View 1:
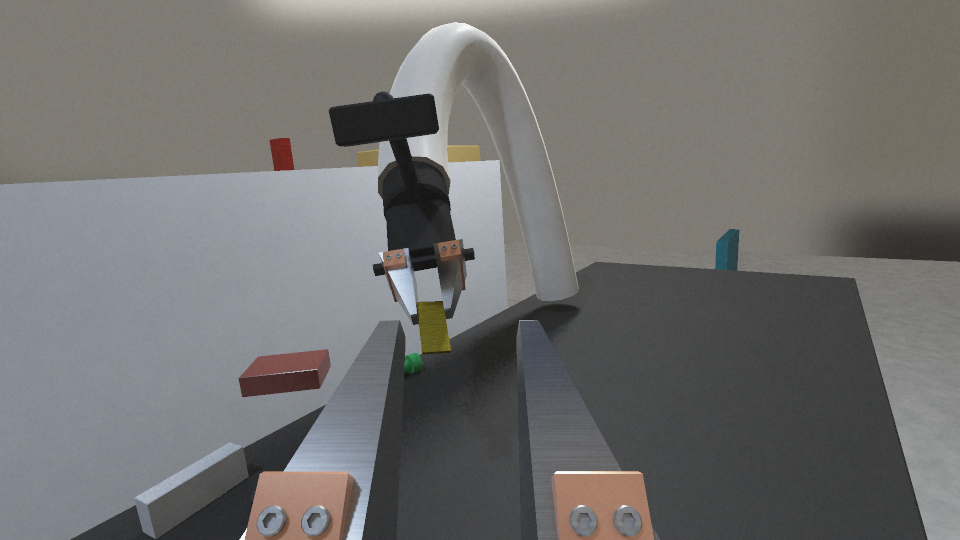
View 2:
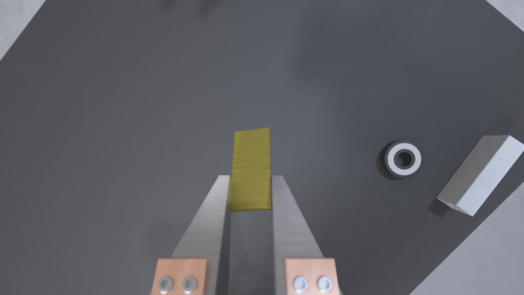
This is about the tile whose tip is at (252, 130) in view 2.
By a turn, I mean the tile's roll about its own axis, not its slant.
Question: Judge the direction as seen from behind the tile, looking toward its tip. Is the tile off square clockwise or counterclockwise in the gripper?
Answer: counterclockwise
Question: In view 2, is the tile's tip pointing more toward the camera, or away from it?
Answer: away
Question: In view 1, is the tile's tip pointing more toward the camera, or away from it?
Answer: toward
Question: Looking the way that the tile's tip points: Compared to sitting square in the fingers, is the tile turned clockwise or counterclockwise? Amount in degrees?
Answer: counterclockwise, 12 degrees
